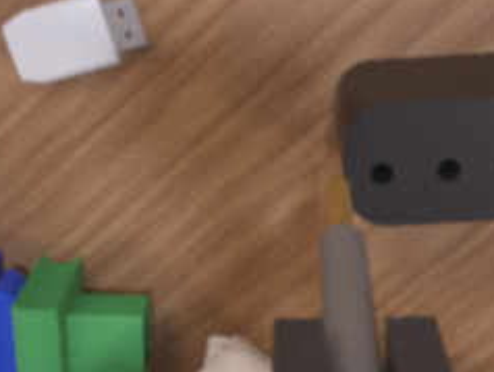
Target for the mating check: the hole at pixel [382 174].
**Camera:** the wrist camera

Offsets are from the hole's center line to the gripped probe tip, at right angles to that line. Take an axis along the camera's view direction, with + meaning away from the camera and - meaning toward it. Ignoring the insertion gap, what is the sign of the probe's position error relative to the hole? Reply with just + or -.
-
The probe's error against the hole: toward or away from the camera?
Toward
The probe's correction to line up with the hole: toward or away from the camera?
Away
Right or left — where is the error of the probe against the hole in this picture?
Left
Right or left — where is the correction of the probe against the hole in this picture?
Right
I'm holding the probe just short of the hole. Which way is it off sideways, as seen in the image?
Left.
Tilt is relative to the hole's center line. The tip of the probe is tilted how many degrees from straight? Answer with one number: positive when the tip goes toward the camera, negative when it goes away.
+2°
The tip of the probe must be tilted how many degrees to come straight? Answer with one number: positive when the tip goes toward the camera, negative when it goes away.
-2°
